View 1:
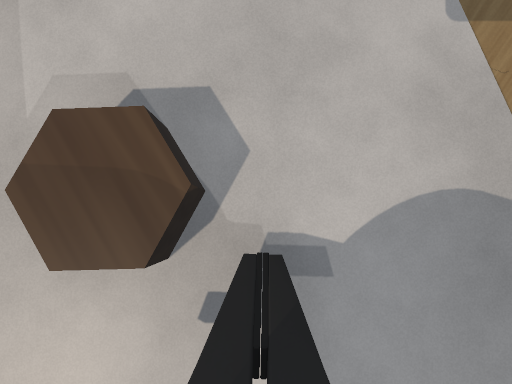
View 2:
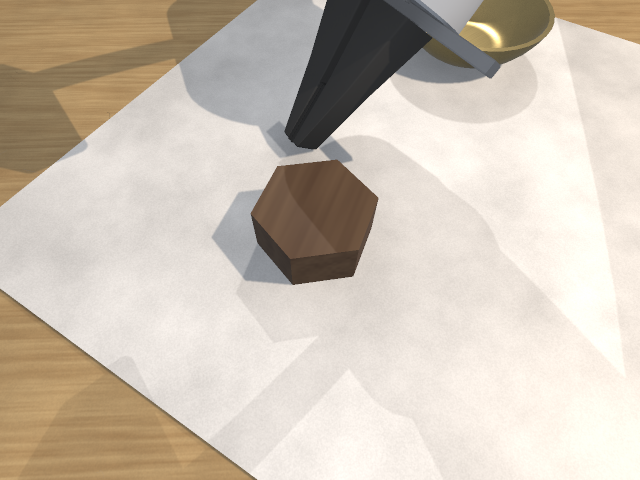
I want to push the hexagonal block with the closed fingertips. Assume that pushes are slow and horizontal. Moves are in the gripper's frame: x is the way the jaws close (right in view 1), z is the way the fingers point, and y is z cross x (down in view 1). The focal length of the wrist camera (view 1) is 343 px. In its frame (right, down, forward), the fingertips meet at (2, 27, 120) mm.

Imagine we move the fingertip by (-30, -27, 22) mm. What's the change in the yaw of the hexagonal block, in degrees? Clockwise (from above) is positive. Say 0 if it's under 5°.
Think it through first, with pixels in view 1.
The push goes from (262, 268) to (183, 169).
In view 1, it goes mostly up.
The center of mass is at (115, 190). Projected to the push's height, it's at (123, 192).
The push's line passes right of the center of mass.
Pushing up, right of the center of mass, turns it counterclockwise.
Answer: -19

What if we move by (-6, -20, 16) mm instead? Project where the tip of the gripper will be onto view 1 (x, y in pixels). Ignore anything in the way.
(246, 195)

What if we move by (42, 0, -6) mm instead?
(387, 285)

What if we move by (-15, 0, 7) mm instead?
(222, 252)

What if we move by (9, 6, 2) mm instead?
(285, 275)
